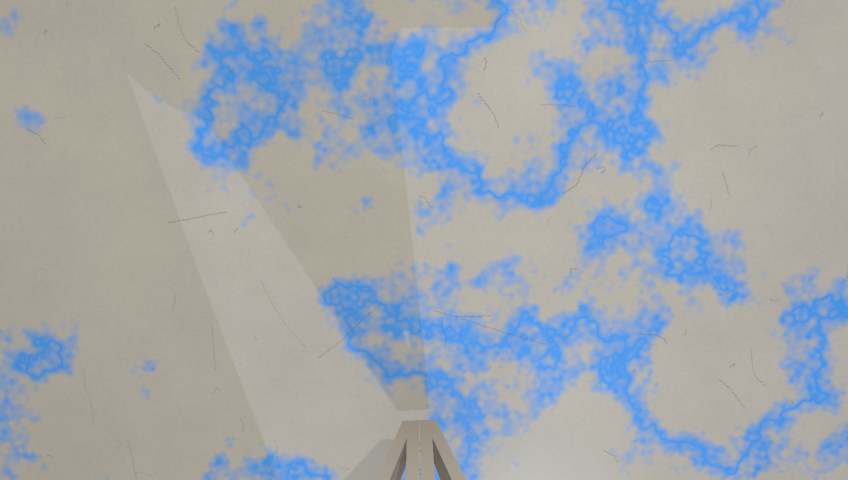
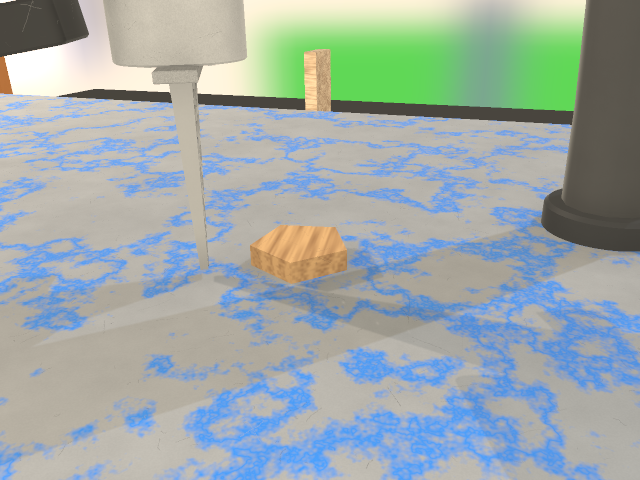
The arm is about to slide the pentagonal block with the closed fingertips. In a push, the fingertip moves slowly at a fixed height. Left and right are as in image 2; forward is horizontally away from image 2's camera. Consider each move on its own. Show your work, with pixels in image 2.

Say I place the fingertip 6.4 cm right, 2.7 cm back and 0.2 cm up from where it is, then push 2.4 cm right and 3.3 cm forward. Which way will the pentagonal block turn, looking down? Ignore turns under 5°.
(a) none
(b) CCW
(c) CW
Center of mass: (301, 251)
Path: (300, 281) to (339, 258)
Looking along the push, its line passes 2.9 cm right of the center of mass.
Pushing on the right turns it counterclockwise.
Answer: b

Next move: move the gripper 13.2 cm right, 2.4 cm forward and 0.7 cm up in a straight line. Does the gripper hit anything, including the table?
Path of the gripper's tip: (204, 266) to (403, 239)
Height above the table: 0.6 cm to 1.3 cm
After 3.1 cm, a finger hits the pentagonal block at (255, 247).
Answer: Yes

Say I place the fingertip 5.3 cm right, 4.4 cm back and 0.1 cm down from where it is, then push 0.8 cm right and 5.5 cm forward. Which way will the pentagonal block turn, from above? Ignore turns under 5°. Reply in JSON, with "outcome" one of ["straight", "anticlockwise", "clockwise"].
Center of mass: (301, 251)
Path: (282, 299) to (299, 259)
The line of the push goes through the center of mass.
That leaves almost no lever to turn it.
Answer: {"outcome": "straight"}

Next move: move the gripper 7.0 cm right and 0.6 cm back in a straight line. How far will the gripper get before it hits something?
Path of the gripper's tip: (204, 266) to (311, 268)
Height above the table: 0.6 cm to 0.6 cm
After 3.9 cm, a finger hits the pentagonal block at (266, 252).
Answer: About 3.9 cm

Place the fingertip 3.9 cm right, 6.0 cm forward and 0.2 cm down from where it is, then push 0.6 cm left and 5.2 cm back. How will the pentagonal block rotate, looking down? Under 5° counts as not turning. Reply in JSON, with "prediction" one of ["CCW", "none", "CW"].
Center of mass: (301, 251)
Path: (271, 233) to (256, 263)
Looking along the push, its line passes 2.8 cm right of the center of mass.
Pushing on the right turns it counterclockwise.
Answer: {"prediction": "CCW"}
